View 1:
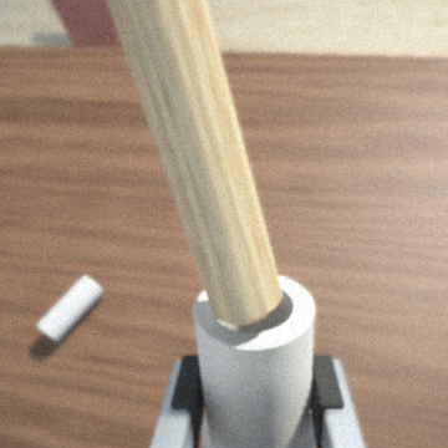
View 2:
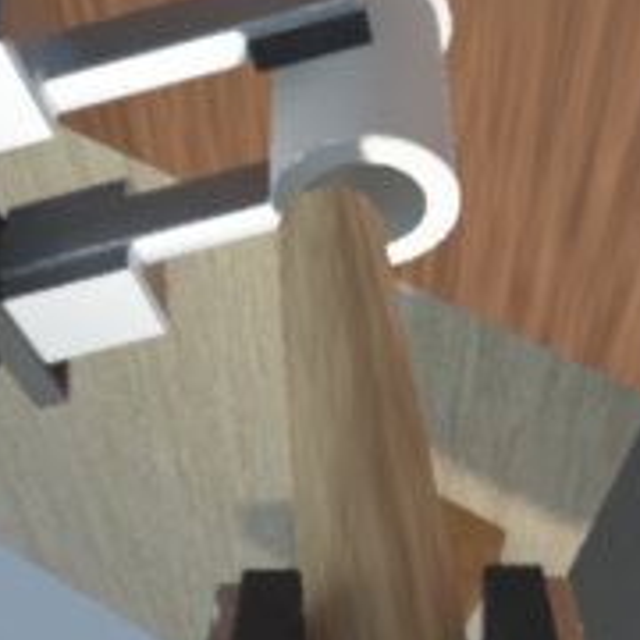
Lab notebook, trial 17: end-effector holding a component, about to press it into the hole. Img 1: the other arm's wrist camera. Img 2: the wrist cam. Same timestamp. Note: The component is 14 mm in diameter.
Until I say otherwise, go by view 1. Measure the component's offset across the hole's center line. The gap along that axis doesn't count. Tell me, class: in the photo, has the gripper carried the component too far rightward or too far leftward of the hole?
It has carried it too far leftward.
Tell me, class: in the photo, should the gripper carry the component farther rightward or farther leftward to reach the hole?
It should carry it farther rightward.
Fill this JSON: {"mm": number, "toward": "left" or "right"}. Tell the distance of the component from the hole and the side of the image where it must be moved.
{"mm": 0.8, "toward": "right"}
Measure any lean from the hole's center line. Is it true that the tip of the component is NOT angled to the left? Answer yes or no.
yes
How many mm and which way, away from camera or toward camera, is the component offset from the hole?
4.7 mm toward the camera.
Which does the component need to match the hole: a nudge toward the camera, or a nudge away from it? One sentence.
It needs a nudge away from the camera.
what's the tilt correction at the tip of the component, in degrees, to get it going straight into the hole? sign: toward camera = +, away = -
-7.4°
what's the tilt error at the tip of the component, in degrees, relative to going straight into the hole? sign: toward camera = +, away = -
+7.4°
